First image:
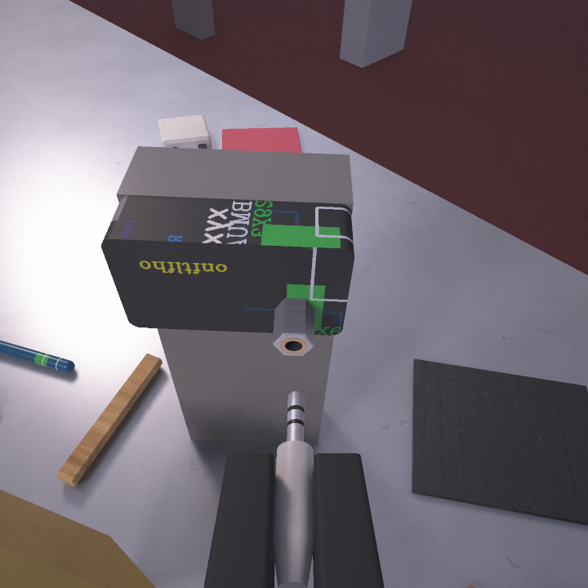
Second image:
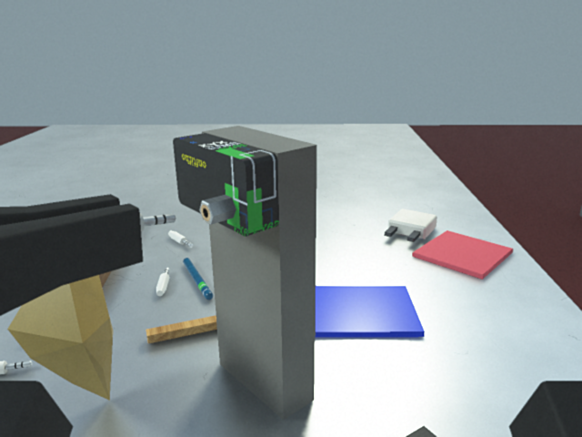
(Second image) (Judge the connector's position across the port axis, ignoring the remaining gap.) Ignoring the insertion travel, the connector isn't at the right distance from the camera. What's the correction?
Move it farther from the camera.
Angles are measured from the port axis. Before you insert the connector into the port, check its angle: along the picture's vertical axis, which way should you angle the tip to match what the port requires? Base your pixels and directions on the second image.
Up
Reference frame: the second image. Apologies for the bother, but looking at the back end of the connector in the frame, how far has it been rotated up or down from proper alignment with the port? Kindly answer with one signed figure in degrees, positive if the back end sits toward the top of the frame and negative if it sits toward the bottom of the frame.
+7°
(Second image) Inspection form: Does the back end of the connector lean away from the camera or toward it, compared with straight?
The back end leans 4° toward the camera.
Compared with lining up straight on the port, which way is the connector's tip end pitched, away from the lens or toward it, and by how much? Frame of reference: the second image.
Away from the lens, 4°
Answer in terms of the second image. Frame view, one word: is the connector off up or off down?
up
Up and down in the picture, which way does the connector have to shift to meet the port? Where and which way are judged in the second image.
Down
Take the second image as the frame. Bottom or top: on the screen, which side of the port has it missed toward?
top
